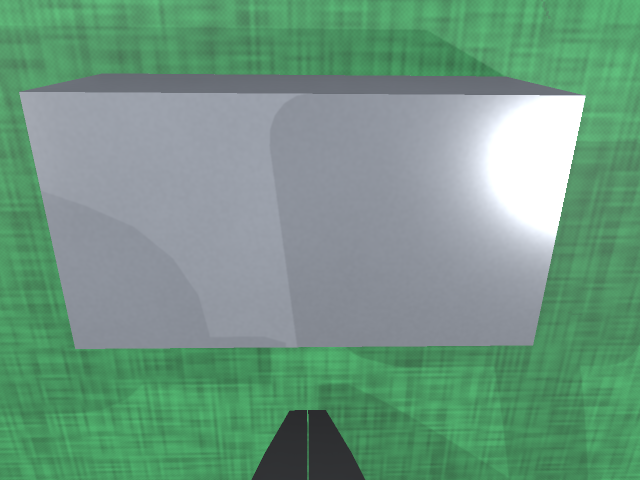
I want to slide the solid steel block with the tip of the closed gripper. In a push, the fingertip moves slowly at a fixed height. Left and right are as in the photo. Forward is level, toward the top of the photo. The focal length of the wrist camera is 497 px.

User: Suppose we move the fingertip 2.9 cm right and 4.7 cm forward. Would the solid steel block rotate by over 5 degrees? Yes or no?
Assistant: Yes

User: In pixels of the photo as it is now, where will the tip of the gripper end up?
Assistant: (485, 204)

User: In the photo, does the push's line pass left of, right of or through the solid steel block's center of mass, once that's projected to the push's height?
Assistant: Right of it

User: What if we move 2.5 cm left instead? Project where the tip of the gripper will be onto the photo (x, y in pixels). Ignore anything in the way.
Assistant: (180, 435)
